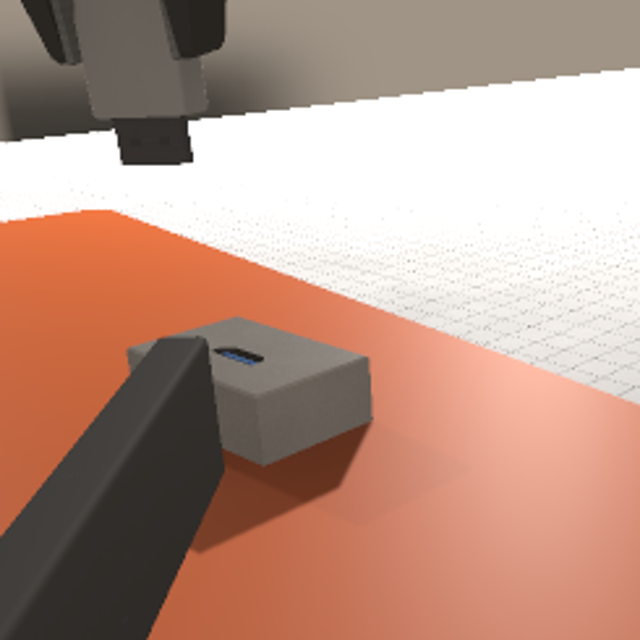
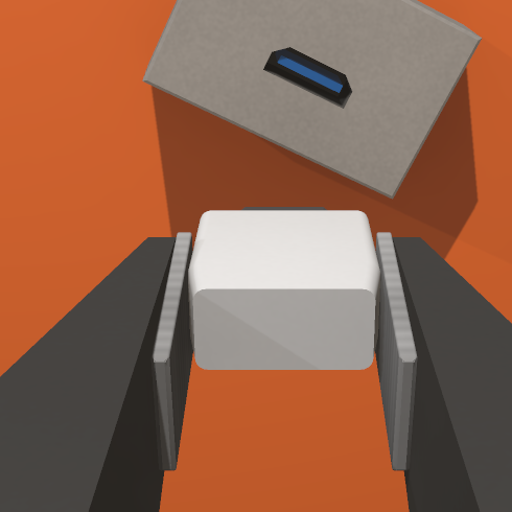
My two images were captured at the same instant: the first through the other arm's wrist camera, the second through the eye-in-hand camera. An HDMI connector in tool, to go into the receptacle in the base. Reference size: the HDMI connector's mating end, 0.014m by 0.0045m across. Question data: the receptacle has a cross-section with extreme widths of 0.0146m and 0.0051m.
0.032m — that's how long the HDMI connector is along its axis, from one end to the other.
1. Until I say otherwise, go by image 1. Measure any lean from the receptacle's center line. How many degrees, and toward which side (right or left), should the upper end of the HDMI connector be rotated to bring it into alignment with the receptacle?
2° to the right
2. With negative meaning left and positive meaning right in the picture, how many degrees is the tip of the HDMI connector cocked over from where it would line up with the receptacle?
2°
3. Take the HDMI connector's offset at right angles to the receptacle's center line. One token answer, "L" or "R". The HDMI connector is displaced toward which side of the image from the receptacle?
L
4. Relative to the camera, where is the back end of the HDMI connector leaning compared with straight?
Away from the camera
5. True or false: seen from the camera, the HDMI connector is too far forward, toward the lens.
True
